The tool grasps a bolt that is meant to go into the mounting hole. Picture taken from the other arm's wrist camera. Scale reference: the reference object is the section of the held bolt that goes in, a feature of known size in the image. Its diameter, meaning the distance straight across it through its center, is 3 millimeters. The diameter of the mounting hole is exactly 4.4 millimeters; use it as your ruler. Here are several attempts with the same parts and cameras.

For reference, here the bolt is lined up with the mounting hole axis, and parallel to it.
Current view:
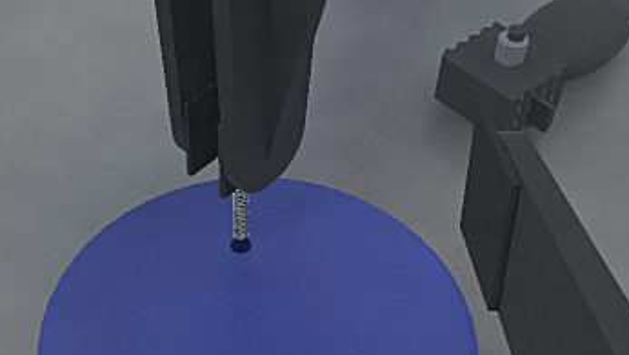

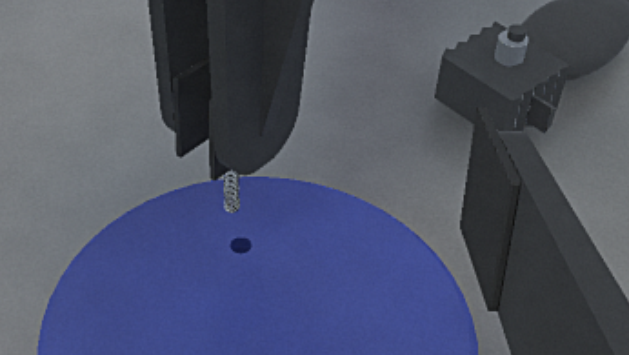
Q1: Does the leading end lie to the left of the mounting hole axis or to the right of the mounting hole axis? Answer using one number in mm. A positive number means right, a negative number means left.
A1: -2
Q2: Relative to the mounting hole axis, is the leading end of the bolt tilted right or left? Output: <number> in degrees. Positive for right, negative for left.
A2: 1
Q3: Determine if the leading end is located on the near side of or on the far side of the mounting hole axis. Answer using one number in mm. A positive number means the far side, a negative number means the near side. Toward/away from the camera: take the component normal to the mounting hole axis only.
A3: 1

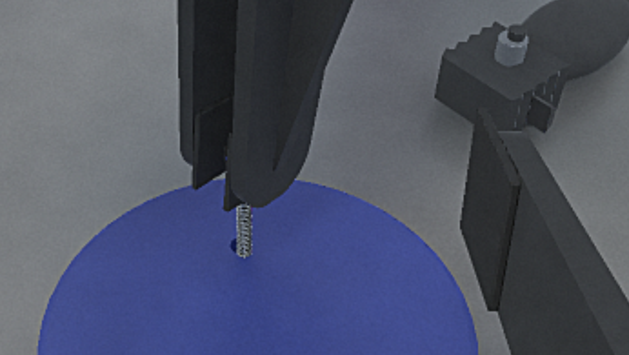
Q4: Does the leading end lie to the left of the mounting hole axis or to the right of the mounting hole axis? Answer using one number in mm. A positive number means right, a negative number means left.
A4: 1
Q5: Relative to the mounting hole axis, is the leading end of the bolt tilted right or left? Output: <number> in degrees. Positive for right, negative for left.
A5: 0
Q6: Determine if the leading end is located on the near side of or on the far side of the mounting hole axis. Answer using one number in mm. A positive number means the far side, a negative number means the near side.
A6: -2

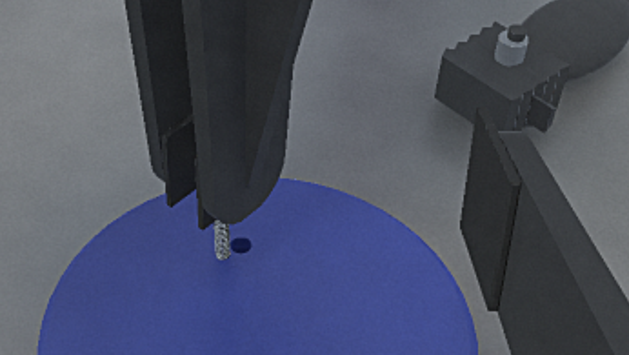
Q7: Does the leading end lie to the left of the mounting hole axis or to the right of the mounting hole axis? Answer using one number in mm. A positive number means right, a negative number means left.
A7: -4
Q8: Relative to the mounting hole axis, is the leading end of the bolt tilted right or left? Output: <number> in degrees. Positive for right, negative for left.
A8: 1
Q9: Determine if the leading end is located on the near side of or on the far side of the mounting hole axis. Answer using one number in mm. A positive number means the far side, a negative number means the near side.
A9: -4

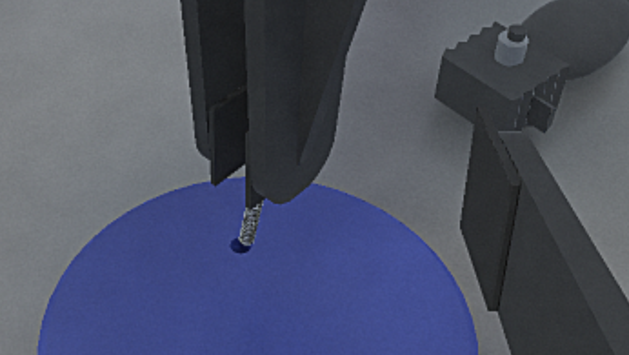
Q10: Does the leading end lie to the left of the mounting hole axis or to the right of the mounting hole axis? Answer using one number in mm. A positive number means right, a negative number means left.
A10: 1
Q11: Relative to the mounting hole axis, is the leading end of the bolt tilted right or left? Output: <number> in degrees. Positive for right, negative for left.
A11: -8
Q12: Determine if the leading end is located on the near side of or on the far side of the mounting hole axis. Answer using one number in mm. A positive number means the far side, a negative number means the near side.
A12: -6

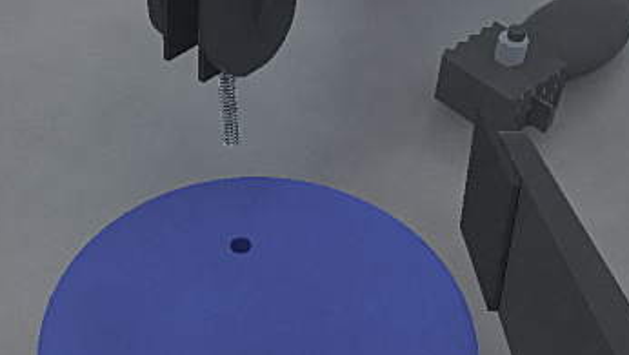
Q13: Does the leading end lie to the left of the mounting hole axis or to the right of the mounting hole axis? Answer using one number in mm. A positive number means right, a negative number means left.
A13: -2
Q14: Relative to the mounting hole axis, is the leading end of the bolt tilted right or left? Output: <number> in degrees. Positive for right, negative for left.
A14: 3
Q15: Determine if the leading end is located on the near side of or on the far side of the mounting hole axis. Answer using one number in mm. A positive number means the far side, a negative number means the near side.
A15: -1

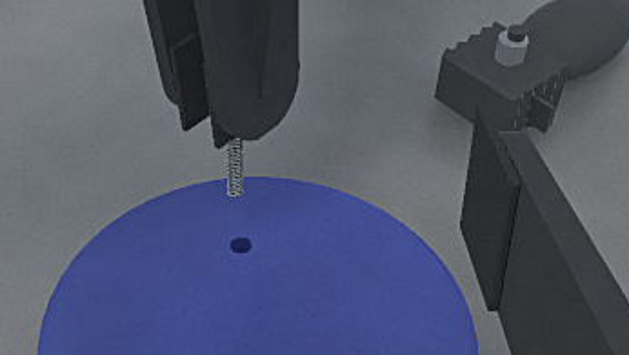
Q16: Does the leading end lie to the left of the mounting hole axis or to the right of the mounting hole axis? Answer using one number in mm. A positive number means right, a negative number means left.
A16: -1
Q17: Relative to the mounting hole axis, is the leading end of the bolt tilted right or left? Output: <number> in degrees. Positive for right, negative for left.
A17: 0
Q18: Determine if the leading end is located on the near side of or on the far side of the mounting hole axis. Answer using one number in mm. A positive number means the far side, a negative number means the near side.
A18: 1

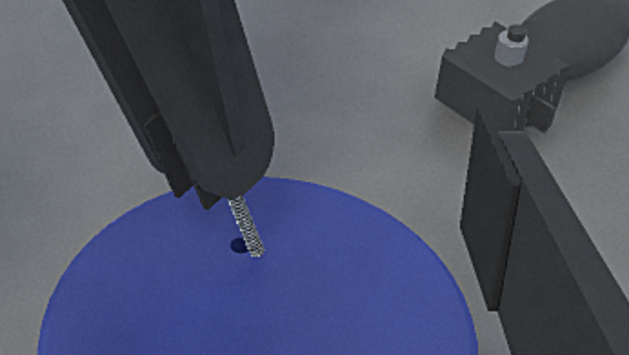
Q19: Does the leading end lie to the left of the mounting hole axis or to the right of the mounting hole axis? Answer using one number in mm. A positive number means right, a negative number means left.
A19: 3
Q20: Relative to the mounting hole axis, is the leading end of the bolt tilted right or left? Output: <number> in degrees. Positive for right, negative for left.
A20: 18
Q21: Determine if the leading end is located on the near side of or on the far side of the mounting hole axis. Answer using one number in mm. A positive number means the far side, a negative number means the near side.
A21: -3
